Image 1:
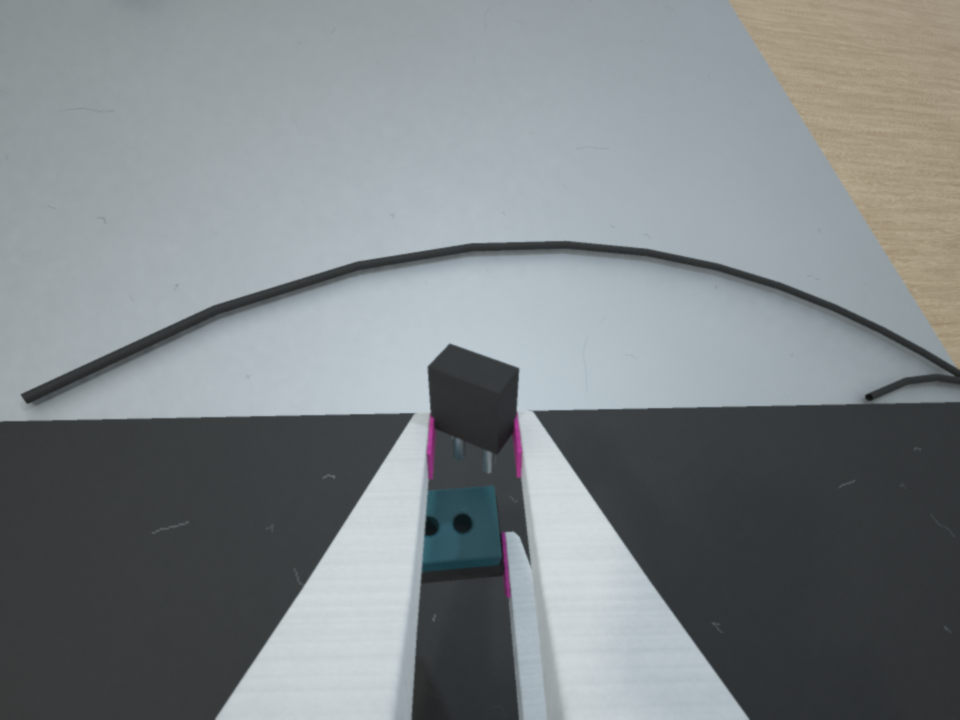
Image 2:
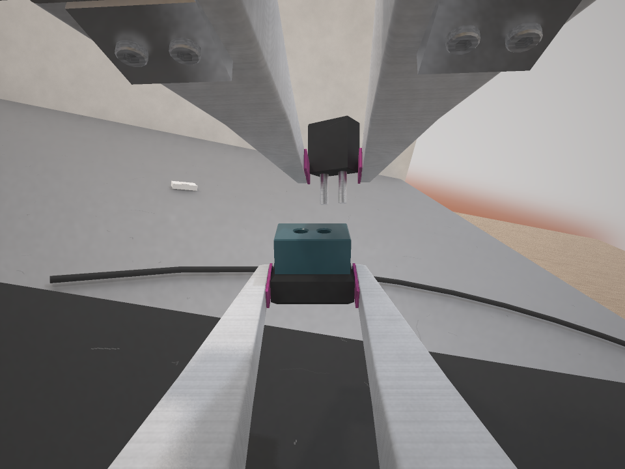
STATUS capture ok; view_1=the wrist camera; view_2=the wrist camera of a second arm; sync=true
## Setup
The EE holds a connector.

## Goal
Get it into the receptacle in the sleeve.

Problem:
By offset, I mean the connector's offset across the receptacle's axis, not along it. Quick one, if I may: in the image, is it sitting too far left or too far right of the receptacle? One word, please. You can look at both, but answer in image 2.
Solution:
right
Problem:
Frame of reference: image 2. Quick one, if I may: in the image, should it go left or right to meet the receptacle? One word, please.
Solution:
left
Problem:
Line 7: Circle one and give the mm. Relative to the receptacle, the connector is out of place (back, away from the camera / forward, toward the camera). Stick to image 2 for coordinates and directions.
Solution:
Back, away from the camera, 13.1 mm
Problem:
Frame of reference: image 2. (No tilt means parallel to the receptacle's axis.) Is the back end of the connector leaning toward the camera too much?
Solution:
No
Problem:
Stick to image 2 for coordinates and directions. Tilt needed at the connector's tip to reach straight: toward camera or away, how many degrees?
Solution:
Away, 23°
